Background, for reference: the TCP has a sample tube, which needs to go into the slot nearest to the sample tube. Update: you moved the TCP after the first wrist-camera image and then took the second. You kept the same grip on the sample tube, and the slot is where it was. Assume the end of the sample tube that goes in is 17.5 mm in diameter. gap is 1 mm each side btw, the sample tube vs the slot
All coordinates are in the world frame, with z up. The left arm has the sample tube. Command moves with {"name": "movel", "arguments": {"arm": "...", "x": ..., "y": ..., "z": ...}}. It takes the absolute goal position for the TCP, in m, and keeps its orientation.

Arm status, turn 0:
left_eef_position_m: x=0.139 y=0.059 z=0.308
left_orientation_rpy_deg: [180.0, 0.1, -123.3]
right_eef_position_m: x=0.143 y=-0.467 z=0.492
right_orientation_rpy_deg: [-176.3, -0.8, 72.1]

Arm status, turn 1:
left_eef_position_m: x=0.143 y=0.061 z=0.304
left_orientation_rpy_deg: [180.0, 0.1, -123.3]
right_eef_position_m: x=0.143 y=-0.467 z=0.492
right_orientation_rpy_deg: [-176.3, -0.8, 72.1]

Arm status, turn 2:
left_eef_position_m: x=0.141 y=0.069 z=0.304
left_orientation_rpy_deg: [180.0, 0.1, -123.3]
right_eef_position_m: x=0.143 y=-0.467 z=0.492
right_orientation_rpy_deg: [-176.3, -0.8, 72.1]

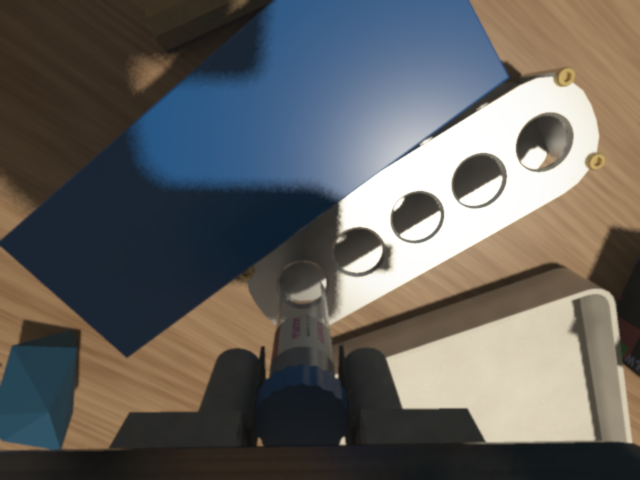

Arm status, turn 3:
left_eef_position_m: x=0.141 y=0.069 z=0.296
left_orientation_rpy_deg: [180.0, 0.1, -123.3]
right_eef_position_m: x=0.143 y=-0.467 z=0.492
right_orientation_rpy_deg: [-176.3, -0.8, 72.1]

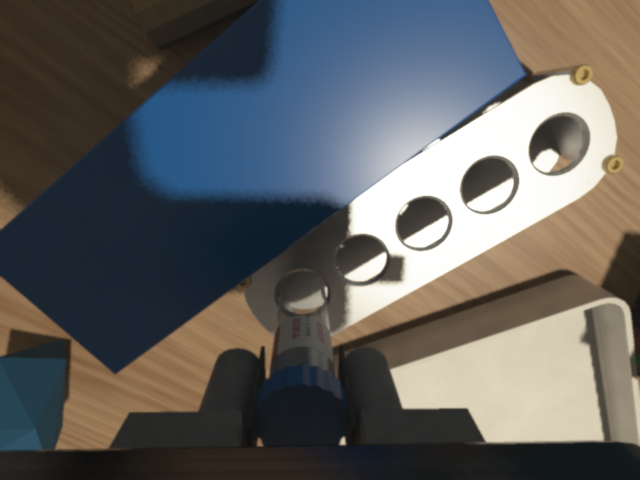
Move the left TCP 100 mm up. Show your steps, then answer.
Now at x=0.141 y=0.069 z=0.296
Move by x=0.000 y=0.000 z=0.100
x: 0.141 + 0.000 = 0.141
y: 0.069 + 0.000 = 0.069
z: 0.296 + 0.100 = 0.396
Answer: {"name": "movel", "arguments": {"arm": "left", "x": 0.141, "y": 0.069, "z": 0.396}}
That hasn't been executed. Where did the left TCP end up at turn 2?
x=0.141 y=0.069 z=0.304
